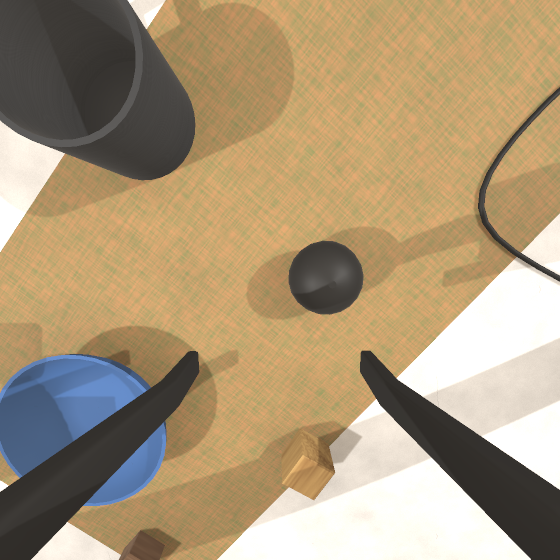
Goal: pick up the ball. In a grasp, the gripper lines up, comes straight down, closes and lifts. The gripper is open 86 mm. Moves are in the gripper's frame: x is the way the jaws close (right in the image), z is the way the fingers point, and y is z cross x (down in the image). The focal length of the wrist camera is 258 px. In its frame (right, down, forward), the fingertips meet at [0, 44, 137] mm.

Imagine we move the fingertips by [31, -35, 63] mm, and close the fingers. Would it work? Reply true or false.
true

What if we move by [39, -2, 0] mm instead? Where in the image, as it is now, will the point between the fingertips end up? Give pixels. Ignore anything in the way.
[352, 357]

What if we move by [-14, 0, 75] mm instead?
[262, 318]

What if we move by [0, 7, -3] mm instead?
[279, 378]

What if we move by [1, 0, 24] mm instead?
[280, 343]

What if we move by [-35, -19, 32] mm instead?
[224, 310]

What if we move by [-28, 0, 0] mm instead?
[227, 362]

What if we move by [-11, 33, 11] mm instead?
[261, 404]

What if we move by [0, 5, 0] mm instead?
[279, 371]
